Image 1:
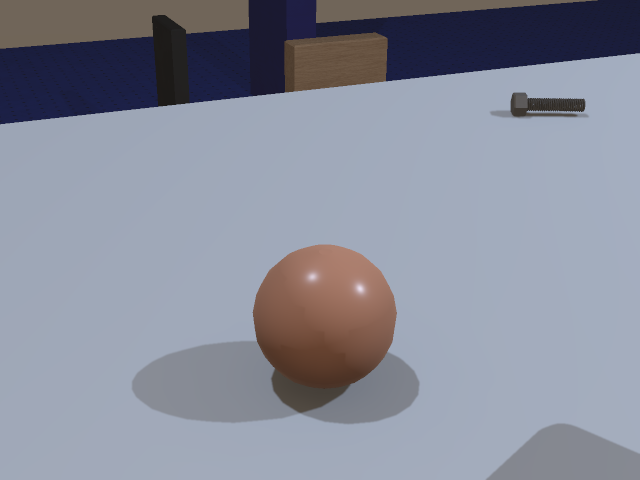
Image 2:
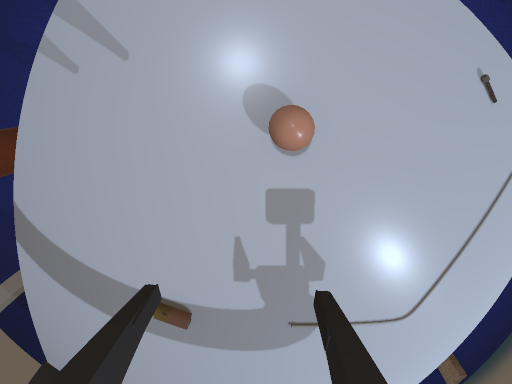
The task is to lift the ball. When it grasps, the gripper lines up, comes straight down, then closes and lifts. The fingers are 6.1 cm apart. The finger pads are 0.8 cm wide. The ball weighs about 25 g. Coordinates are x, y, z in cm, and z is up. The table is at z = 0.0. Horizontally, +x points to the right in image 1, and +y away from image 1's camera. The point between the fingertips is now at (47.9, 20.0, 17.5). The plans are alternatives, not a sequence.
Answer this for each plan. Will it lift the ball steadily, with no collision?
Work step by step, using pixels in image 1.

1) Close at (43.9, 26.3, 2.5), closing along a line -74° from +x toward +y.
Open fingertips: (239, 267) and (284, 369)
Their height above the table: 2.5 cm
Way in: clear.
The fingers overlap it by 1.1 cm from their tips.
They only catch its edge, so the first finger pushes it aside.
Answer: No

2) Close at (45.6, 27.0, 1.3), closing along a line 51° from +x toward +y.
Open fingertips: (247, 382) and (375, 301)
Their height above the table: 1.3 cm
Way in: clear.
The fingers overlap it by 3.0 cm from their tips.
Width at the pads: 4.2 cm
Once gripped, the pads press on it head-on.
Weight: about 25 g
Center of mass: (324, 316), 0.3 cm horizontally from the middle of where it's gripped
The pads can hold that.
Answer: Yes

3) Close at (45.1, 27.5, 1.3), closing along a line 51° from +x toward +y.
Open fingertips: (229, 371) and (358, 293)
Their height above the table: 1.3 cm
Way in: clear.
The fingers overlap it by 2.9 cm from their tips.
Width at the pads: 4.0 cm
Once gripped, the pads press on it about 20° from head-on.
Weight: about 25 g
Center of mass: (324, 316), 1.0 cm horizontally from the middle of where it's gripped
The pads can hold that.
Answer: Yes
